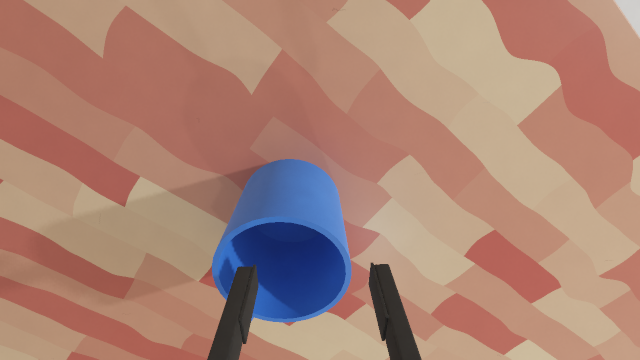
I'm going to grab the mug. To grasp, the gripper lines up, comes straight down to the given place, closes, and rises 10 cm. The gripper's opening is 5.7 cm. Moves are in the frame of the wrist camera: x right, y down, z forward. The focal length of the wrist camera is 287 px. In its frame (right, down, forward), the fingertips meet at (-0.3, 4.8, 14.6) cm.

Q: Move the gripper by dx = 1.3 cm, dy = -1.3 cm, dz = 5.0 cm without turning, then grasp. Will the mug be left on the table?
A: No

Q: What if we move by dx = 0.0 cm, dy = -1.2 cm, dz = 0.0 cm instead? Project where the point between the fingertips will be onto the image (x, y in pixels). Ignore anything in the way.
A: (313, 250)

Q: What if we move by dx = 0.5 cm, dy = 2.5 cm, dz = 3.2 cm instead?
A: (323, 297)
